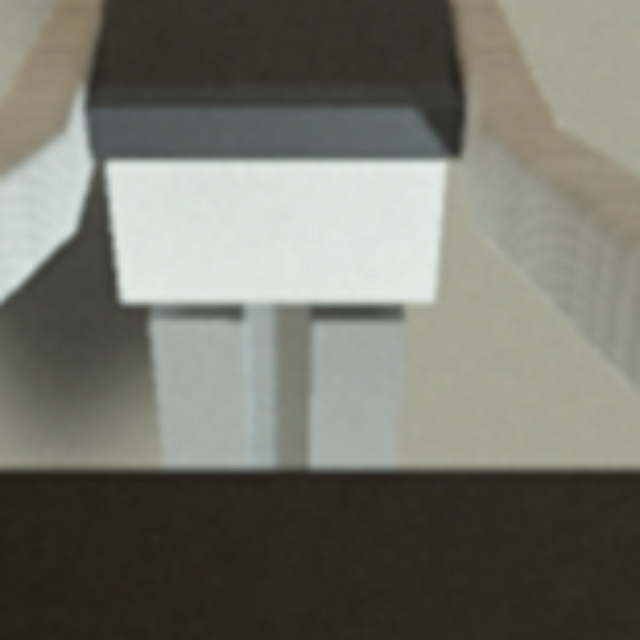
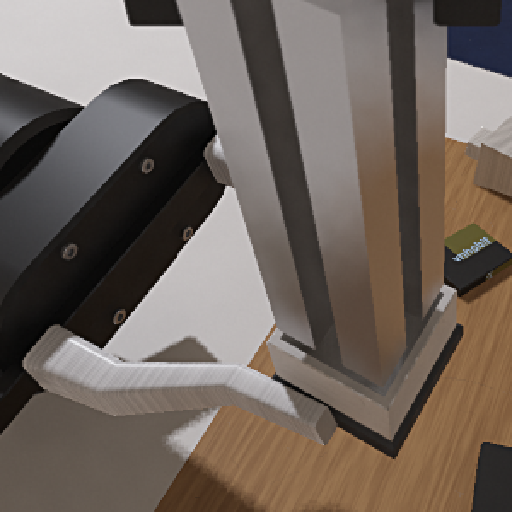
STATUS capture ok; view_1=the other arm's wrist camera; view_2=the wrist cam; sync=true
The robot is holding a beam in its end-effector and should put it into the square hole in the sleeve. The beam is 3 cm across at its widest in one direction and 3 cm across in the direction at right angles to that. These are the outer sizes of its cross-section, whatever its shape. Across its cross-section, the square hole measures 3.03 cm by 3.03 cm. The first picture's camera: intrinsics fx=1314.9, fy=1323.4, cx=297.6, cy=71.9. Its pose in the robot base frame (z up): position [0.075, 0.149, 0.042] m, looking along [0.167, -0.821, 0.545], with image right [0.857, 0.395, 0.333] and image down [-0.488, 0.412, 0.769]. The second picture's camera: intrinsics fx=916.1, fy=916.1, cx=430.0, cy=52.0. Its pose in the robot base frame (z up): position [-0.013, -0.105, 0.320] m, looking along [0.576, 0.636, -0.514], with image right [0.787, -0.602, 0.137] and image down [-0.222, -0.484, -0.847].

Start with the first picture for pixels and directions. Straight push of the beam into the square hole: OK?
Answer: Yes. It's lined up and straight, so push it straight in.
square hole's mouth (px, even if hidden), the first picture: [279, 199]
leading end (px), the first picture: [279, 231]
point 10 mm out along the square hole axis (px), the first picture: [280, 258]
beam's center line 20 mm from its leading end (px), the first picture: [280, 340]
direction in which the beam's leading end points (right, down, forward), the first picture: [0.00, -0.80, -0.60]
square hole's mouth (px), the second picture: [363, 315]
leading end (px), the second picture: [362, 306]
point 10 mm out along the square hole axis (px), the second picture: [360, 297]
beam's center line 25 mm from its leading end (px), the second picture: [355, 257]
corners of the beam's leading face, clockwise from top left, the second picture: [343, 233], [443, 284], [383, 387], [277, 329]
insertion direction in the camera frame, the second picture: [0.01, 0.66, 0.75]
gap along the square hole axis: 5 mm
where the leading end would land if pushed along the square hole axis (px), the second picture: [363, 315]
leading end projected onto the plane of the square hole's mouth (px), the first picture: [279, 199]
